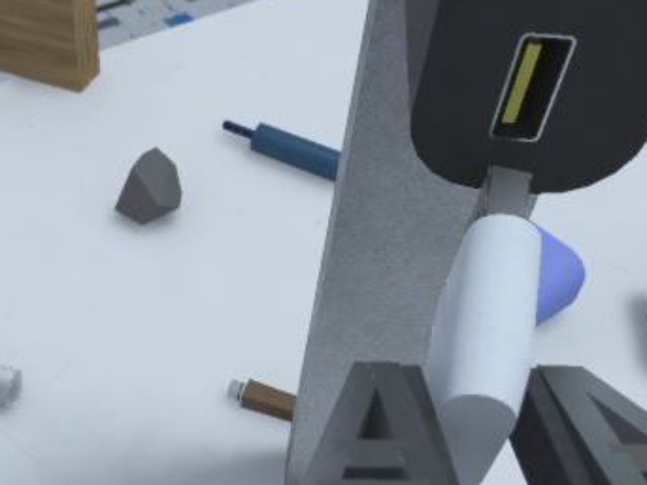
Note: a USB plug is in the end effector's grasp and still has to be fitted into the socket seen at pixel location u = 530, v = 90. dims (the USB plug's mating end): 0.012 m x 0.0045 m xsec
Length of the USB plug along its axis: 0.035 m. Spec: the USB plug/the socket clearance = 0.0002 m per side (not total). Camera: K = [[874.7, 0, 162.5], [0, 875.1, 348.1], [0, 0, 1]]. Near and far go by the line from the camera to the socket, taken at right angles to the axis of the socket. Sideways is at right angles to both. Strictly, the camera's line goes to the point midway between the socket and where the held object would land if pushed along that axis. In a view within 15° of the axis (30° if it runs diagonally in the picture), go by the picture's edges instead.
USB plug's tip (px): x=494, y=208
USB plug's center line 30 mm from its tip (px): x=468, y=402
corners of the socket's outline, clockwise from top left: x=524, y=35, x=574, y=39, x=535, y=139, x=490, y=135
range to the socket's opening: 10.6 cm
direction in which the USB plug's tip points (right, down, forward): [0.32, -0.73, 0.61]
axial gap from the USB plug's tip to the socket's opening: 0.0031 m
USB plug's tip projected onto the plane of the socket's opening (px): x=492, y=191
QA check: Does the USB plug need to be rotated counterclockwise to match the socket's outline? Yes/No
Yes
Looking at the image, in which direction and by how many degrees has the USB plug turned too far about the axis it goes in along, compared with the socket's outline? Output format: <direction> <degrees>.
clockwise 2
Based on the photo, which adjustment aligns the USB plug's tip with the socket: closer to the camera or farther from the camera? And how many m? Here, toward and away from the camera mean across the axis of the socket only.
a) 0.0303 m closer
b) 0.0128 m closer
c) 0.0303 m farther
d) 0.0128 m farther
b
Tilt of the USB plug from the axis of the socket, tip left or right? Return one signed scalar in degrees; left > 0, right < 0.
-9
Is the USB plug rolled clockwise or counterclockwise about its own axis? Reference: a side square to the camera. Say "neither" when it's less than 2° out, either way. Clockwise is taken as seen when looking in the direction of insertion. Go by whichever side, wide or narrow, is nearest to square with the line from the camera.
clockwise
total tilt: 10°
